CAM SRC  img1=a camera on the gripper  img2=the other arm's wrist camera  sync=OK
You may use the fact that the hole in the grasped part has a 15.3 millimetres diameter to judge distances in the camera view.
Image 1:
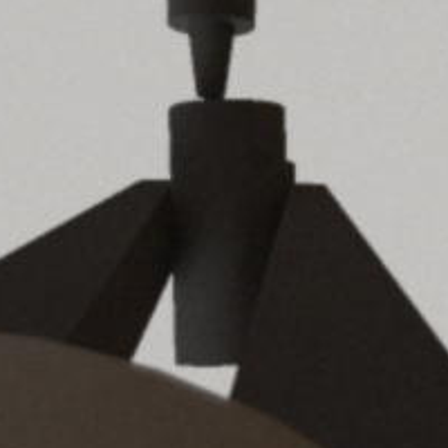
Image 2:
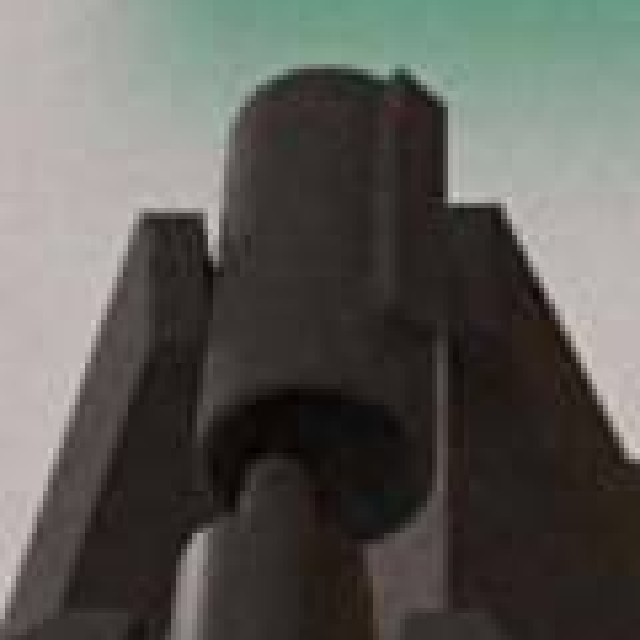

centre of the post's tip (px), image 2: [278, 480]
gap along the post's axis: 2 mm
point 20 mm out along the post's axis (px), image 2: [284, 310]
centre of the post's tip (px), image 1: [210, 96]
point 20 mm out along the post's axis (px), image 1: [209, 230]
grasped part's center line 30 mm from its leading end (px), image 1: [232, 310]
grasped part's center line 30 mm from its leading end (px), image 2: [330, 212]
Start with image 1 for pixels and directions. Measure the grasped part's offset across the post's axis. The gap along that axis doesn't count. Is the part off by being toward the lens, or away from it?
Toward the lens, 1 mm.
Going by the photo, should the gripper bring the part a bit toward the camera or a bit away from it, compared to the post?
A bit away from the camera, 1 mm.
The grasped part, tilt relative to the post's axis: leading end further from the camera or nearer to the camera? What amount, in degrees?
nearer, 3°
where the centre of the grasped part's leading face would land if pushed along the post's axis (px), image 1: [227, 95]
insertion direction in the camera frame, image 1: [0.00, -1.00, 0.07]
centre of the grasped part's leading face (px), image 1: [227, 107]
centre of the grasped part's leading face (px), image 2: [316, 470]
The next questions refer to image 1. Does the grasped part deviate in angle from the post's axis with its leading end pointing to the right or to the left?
left
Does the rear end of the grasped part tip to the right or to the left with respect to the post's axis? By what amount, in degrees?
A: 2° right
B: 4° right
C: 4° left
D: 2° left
A
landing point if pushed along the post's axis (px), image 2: [315, 486]
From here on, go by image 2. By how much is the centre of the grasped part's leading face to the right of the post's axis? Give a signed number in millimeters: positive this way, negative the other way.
3
